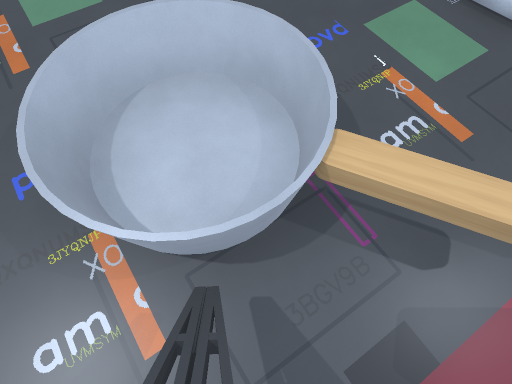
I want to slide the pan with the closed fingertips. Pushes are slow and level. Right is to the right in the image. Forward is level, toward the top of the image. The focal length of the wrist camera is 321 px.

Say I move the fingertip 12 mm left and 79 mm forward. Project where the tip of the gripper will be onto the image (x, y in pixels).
[195, 132]

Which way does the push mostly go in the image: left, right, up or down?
up

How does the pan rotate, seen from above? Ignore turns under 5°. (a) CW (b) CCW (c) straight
c
